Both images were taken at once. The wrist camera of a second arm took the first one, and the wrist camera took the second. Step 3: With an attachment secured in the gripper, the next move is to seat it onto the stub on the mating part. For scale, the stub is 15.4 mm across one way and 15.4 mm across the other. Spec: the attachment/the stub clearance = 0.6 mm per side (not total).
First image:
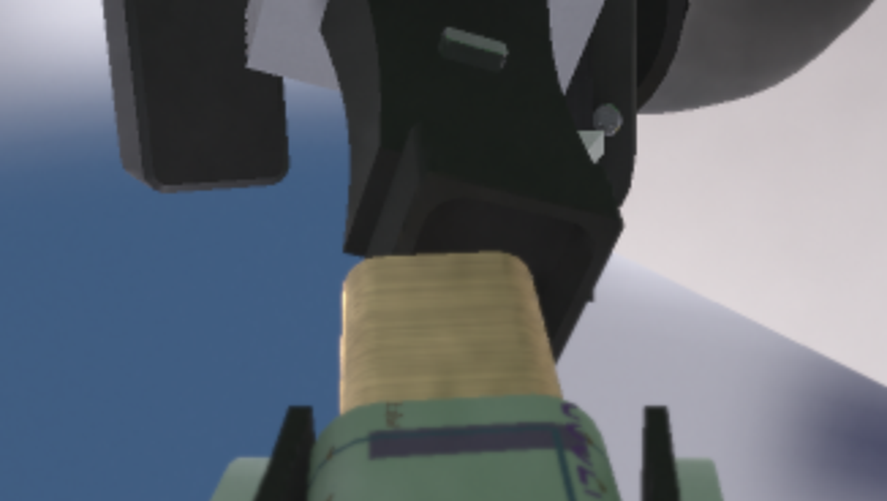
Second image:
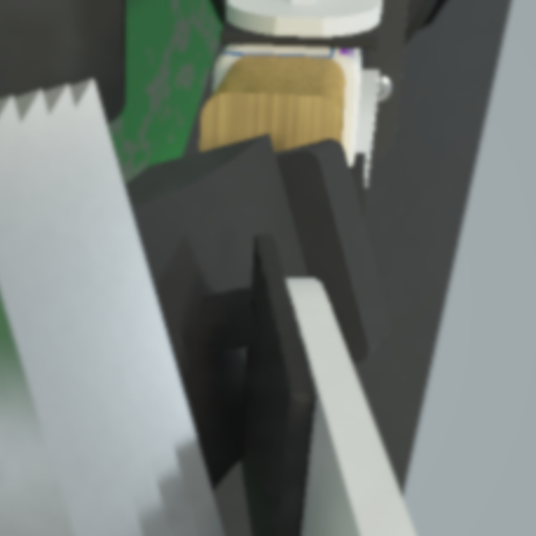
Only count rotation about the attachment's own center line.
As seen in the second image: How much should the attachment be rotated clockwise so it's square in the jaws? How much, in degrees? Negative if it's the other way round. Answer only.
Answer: +18
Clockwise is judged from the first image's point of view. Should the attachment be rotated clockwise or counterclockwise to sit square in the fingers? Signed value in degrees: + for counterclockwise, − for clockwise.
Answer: +18
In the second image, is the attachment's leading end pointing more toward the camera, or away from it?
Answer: away
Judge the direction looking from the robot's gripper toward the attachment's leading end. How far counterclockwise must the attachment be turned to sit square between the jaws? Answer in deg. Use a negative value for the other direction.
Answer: -18
